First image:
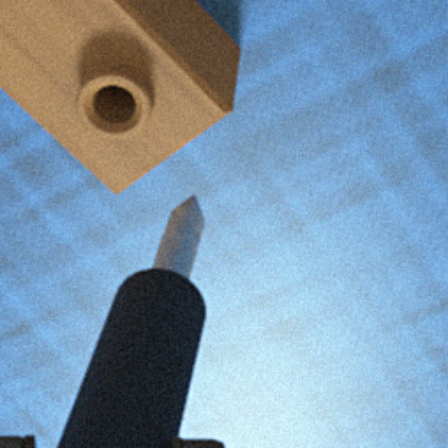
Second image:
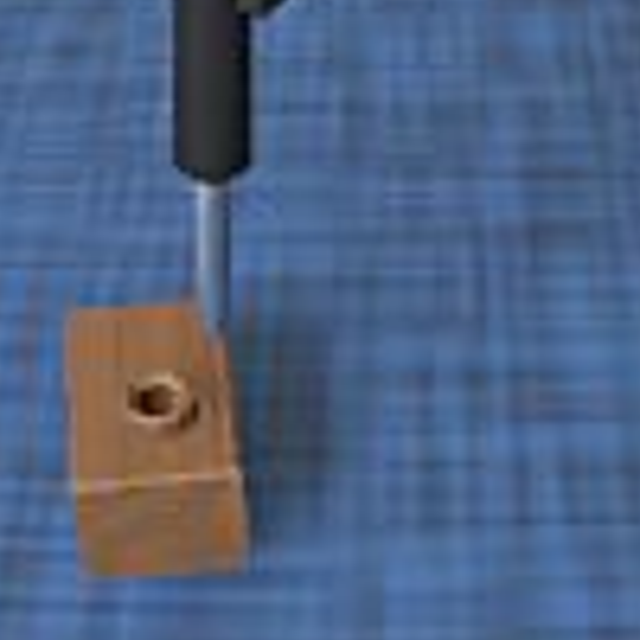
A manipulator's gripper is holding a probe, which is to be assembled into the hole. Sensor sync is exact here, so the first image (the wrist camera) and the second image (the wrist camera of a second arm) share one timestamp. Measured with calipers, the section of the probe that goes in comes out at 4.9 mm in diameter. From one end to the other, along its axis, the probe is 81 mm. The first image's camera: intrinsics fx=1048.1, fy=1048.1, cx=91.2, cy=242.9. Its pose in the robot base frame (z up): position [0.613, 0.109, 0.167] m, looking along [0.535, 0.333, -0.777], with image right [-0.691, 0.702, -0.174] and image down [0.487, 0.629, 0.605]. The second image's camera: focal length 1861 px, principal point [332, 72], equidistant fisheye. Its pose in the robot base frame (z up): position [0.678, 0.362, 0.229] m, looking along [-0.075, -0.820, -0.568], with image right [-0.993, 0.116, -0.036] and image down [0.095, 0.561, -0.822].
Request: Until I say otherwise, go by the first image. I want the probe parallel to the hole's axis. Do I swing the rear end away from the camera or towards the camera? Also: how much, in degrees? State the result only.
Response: away, 9 degrees
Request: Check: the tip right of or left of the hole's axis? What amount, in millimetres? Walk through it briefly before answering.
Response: Tip at [193, 197], hole at [113, 108]
Gap along the axis ≈ 20.3 mm
Pushed straight in, it lands at [206, 122]
Its miss has a component of 94.4 px right
Scale that way ≈ 6.44 px/mm
Offset = 94.4 / 6.44 = 14.7 mm
So: right, 14.7 mm
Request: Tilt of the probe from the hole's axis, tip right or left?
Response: right
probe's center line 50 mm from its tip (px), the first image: [127, 415]
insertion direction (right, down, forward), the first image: [0.17, -0.61, 0.78]
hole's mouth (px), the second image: [157, 395]
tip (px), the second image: [213, 342]
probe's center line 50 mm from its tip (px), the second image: [212, 25]
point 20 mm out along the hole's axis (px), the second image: [144, 299]
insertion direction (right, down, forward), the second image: [0.04, 0.82, 0.57]
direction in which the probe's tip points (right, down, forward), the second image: [-0.03, 0.90, 0.44]
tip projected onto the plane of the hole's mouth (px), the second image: [223, 440]
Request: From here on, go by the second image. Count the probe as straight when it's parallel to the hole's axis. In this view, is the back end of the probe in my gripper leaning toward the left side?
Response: No
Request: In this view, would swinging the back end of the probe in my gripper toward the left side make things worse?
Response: No
